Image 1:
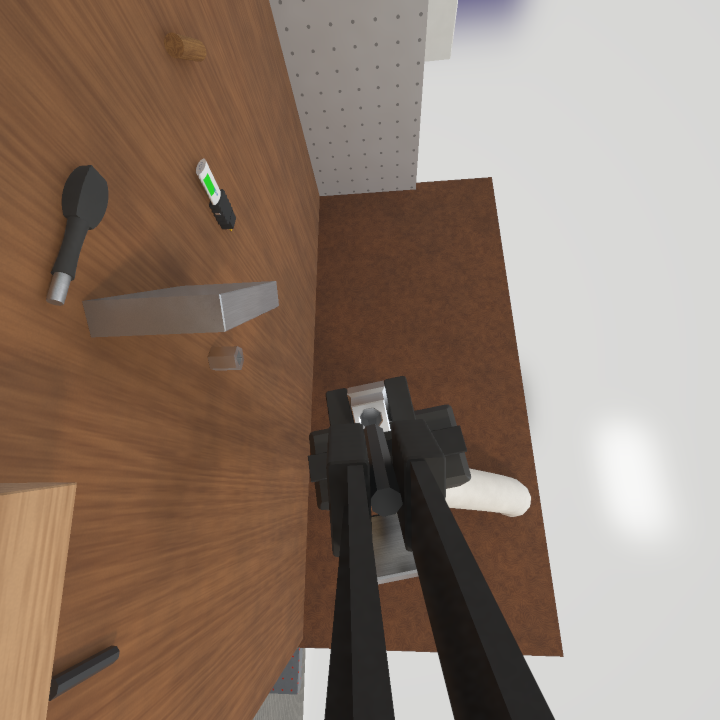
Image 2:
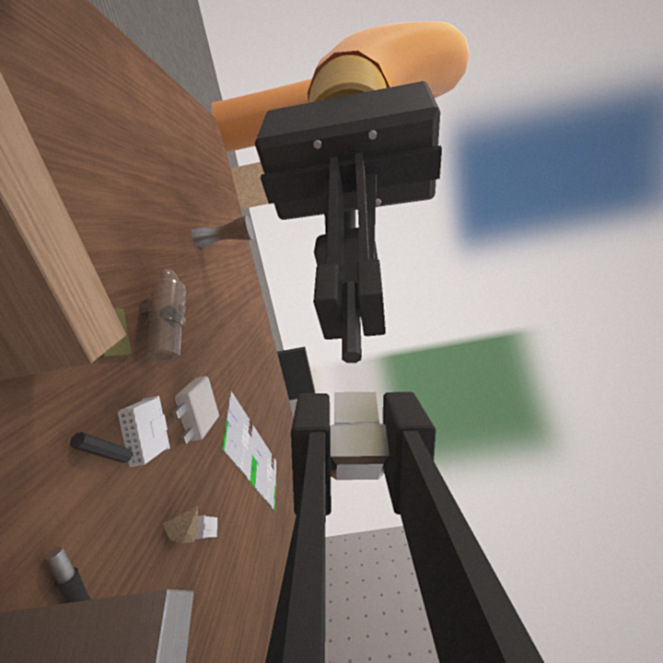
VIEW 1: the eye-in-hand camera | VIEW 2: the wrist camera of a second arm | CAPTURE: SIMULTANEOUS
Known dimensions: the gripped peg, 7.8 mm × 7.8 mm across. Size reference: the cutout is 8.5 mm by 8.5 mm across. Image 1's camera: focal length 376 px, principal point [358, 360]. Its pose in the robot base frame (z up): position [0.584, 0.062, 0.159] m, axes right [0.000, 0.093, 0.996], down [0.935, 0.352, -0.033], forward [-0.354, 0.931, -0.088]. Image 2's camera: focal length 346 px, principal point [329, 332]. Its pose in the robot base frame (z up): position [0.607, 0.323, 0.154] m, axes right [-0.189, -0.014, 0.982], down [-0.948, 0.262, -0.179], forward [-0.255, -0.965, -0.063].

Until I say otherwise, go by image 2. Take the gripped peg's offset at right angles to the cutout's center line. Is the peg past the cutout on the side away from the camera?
Yes
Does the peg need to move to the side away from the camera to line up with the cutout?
No
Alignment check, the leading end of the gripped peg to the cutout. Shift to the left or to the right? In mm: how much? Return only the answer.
Left, 0.2 mm
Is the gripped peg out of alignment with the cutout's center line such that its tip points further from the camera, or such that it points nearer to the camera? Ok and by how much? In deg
Further, 1 degree
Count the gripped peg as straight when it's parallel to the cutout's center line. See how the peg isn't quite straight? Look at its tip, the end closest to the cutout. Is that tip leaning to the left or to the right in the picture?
Left
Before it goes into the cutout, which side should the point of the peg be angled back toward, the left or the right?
It should be angled back toward the right.
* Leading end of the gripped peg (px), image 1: [372, 434]
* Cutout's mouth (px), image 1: [370, 419]
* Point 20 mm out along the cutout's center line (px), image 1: [372, 439]
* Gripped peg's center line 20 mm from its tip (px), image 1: [378, 463]
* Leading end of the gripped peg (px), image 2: [351, 357]
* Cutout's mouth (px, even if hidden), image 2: [354, 401]
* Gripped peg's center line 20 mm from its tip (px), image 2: [351, 319]
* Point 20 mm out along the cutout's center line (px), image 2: [350, 355]
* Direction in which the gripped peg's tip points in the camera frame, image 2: [-0.03, 0.77, -0.63]
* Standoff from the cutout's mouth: 20.5 mm
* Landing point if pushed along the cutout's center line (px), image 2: [354, 404]
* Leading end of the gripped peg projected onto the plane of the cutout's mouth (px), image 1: [370, 414]
